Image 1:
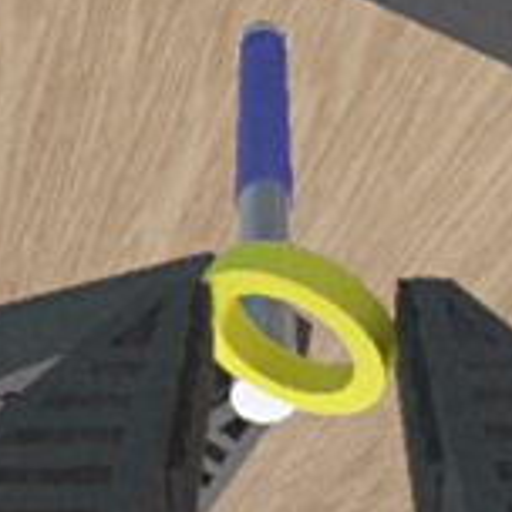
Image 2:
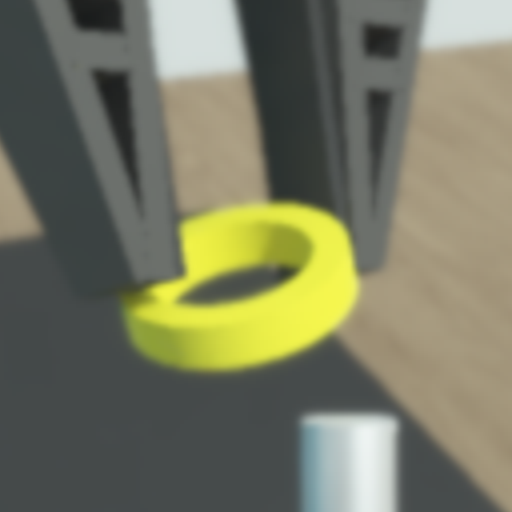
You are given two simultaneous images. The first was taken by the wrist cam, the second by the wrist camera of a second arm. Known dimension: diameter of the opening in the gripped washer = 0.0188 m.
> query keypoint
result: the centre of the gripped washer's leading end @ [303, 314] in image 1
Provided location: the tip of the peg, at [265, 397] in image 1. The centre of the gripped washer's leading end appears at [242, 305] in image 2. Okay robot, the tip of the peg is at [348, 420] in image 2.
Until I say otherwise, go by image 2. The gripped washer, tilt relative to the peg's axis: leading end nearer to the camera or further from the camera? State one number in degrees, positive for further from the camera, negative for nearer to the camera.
+28

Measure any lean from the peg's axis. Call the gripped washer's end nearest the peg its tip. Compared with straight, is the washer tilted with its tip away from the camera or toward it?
It's tilted with its tip away from the camera.

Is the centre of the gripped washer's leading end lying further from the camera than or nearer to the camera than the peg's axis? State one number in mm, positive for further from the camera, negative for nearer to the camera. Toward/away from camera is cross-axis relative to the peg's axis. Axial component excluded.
+21.3

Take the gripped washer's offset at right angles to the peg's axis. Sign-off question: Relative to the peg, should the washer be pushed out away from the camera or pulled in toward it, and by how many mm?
In toward the camera, 21.3 mm

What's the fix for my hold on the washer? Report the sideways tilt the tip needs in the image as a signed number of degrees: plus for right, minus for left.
-10°

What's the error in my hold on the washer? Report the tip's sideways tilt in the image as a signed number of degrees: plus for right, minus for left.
10°
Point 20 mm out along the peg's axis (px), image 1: [265, 497]
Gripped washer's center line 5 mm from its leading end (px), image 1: [287, 343]
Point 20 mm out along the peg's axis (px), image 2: [348, 214]
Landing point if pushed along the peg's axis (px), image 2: [244, 400]
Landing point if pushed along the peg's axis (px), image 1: [301, 265]

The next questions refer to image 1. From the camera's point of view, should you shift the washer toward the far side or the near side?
The far side
